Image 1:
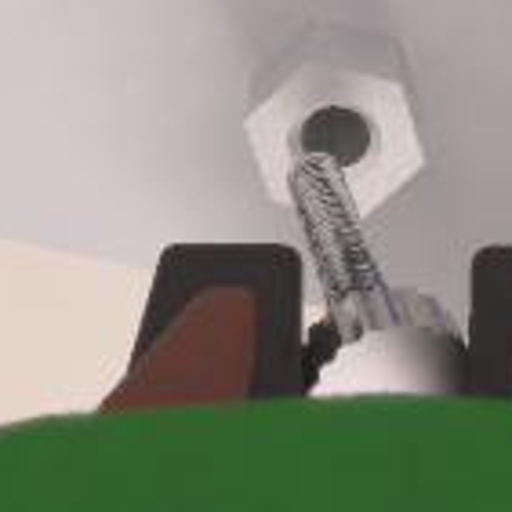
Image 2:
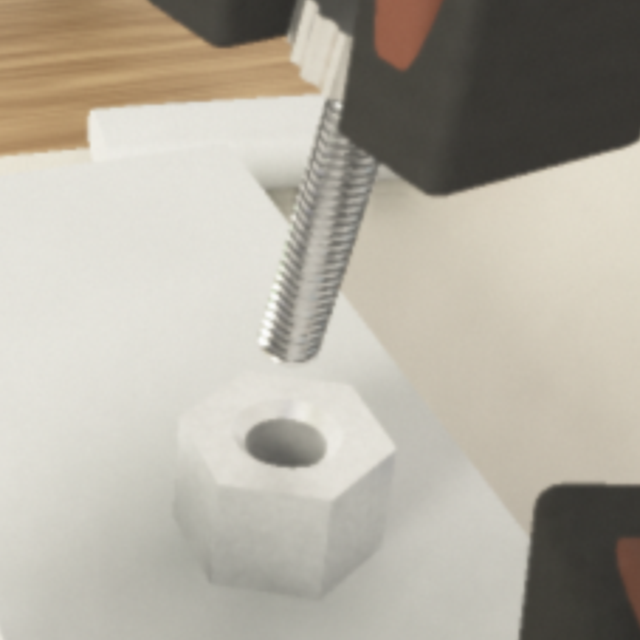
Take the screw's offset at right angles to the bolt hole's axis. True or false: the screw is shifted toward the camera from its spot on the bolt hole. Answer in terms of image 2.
False

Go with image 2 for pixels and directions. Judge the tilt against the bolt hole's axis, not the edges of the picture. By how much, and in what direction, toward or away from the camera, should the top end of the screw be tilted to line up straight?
9.6° away from the camera

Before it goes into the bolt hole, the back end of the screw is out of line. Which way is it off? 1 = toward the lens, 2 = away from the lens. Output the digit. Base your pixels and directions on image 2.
1

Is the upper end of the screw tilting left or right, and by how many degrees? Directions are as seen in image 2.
Right, 8.2 degrees

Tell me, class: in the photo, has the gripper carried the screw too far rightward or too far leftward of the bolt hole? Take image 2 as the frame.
It has carried it too far leftward.
